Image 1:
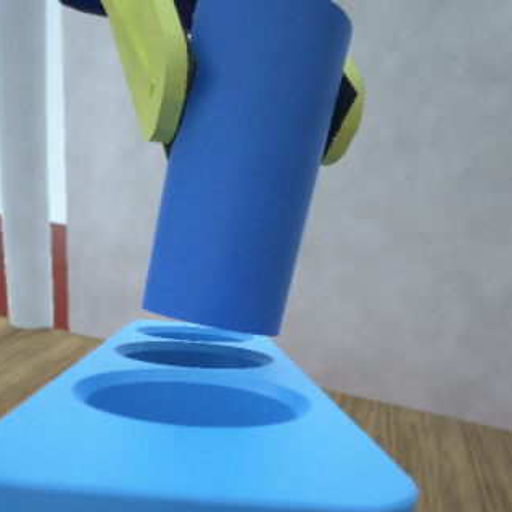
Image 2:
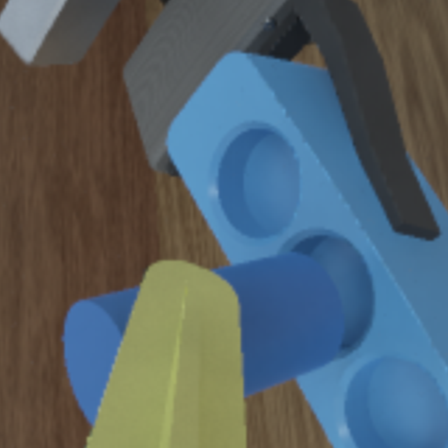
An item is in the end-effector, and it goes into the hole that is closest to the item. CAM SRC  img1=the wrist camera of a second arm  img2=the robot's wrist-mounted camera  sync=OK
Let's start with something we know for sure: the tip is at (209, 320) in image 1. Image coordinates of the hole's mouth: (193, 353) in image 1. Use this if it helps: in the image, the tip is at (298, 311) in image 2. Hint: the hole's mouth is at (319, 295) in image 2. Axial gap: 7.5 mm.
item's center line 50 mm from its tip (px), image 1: (260, 83)
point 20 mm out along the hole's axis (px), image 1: (200, 263)
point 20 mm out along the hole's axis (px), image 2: (270, 304)
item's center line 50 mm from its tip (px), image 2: (140, 360)
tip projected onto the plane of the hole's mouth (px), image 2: (315, 307)
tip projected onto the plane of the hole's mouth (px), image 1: (207, 352)

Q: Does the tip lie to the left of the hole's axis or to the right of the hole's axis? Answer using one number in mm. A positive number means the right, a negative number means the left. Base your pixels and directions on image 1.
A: 3

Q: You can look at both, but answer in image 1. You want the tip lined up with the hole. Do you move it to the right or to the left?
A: left

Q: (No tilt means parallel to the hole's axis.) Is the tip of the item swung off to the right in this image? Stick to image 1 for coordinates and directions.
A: No.

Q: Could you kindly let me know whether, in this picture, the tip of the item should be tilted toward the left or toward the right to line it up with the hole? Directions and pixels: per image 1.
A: The tip should be tilted toward the right.

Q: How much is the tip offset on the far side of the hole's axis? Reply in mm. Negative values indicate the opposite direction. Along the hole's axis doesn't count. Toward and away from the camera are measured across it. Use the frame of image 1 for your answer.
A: 2

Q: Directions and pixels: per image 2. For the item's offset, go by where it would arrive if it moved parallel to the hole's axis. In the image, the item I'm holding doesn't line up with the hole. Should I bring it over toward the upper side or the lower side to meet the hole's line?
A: upper

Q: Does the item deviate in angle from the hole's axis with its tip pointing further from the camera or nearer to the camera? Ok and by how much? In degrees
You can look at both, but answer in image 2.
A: nearer, 6.9°

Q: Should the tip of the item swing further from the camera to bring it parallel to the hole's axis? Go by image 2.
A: yes
